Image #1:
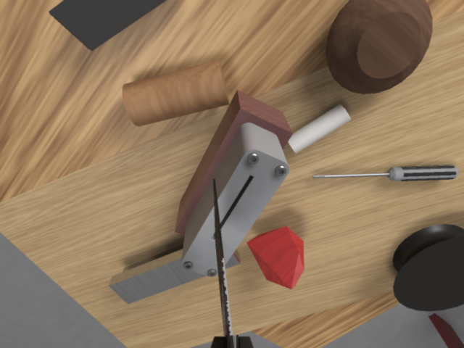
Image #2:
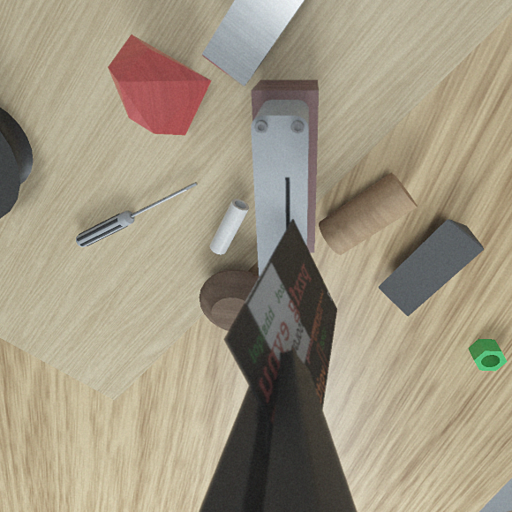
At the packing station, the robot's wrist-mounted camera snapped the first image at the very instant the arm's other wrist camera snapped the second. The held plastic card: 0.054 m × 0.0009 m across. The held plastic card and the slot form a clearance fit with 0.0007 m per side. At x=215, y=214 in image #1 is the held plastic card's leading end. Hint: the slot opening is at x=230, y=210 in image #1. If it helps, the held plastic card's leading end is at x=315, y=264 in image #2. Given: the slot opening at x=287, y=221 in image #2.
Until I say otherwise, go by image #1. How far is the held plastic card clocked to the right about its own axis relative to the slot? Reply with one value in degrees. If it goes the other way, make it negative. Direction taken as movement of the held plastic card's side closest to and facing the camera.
-27
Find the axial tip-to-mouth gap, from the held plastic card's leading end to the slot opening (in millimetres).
24.3 mm
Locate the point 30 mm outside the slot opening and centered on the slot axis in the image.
x=232, y=244
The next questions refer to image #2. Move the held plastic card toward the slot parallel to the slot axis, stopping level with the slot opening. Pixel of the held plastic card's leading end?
x=314, y=237
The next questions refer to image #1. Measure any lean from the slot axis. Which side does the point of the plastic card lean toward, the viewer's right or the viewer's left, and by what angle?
The viewer's left, 5°
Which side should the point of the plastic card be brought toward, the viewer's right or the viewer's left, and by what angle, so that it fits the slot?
The viewer's right, 5°
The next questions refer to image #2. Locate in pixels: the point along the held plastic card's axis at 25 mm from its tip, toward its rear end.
x=306, y=293
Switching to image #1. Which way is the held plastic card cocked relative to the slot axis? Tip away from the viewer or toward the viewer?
Toward
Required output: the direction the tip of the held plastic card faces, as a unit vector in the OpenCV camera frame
[-0.12, -0.68, 0.72]
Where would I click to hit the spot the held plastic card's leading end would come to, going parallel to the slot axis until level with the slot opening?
x=215, y=189
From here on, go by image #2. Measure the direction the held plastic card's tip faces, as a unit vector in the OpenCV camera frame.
[0.24, -0.25, 0.94]
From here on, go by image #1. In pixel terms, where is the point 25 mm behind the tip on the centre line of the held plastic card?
x=219, y=256
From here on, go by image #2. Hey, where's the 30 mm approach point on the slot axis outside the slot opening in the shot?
x=284, y=253
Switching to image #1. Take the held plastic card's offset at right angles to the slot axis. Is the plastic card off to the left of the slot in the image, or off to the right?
It's off to the left.
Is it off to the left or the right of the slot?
left
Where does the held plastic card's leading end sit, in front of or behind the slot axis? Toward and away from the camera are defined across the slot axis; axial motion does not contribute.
In front
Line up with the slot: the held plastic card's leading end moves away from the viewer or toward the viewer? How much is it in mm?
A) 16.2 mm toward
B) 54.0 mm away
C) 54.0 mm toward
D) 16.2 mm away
D
